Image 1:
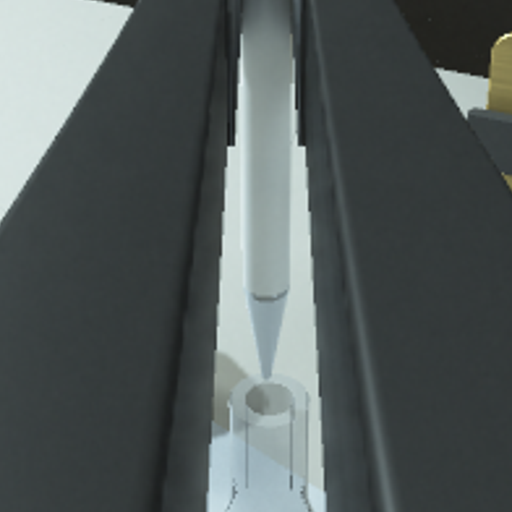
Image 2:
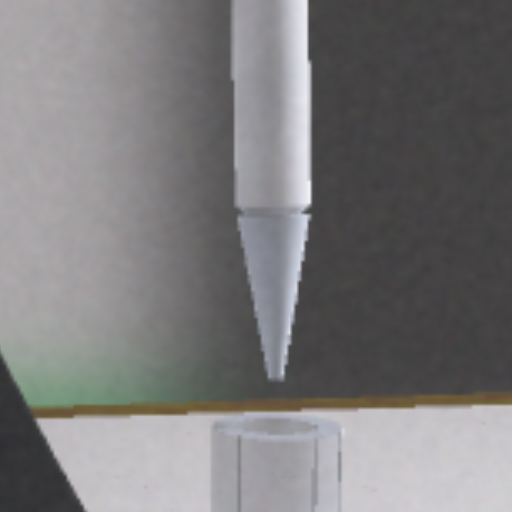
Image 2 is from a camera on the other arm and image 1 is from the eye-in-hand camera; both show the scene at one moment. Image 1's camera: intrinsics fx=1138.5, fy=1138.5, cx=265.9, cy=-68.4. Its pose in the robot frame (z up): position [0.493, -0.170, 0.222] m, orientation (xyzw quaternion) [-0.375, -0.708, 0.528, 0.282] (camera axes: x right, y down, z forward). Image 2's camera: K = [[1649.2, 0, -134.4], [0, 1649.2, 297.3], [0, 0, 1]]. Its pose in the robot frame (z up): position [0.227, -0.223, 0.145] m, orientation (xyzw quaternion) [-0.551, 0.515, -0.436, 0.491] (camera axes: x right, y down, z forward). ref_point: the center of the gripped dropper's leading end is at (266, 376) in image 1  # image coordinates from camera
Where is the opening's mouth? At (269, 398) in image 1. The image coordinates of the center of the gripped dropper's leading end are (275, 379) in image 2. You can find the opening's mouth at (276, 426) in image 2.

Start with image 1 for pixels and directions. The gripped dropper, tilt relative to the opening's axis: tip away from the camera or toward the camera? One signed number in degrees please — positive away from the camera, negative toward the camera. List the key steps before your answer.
If it were straight, the gripped dropper would be seen about 52° from end-on
It's seen about 50° from end-on
Its upper end leans 52 - 50 = 2° toward the camera, so its tip points away from the camera
Final answer: +2
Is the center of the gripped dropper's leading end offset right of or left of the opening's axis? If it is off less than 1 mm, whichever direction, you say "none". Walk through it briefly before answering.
Tip at (266, 376), opening at (269, 398)
Gap along the axis ≈ 4.3 mm
Pushed straight in, it lands at (266, 401)
Its miss has a component of 2.9 px left
Scale that way ≈ 6.94 px/mm
Offset = 2.9 / 6.94 = 0.4 mm
Final answer: none
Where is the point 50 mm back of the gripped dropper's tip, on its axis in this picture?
(266, 57)
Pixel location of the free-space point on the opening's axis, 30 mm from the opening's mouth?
(270, 214)
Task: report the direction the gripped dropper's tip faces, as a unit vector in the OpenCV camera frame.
[0.00, 0.95, 0.32]
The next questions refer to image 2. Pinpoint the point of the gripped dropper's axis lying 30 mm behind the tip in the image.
(270, 49)
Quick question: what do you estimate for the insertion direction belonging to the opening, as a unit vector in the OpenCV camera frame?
[0.03, 0.99, 0.14]
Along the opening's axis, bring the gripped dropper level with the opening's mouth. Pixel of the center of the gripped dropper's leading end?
(275, 424)
